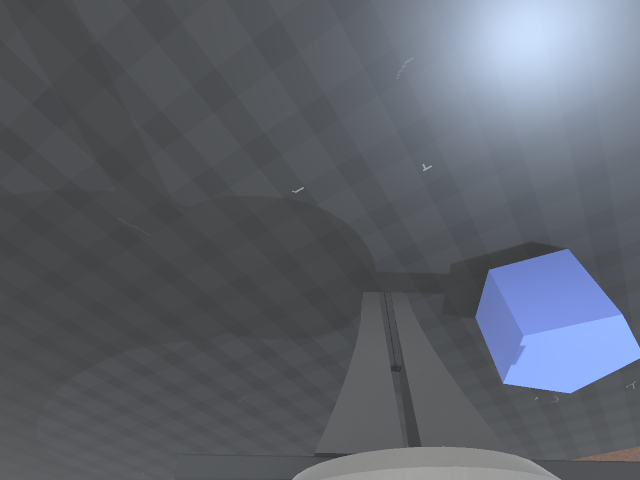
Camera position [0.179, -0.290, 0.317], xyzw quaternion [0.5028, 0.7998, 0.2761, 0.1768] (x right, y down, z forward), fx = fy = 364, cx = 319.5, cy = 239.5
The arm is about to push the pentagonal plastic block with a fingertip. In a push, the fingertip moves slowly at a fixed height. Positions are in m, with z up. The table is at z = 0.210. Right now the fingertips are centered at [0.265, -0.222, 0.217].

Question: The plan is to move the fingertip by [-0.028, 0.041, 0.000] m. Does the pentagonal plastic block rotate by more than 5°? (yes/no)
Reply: yes
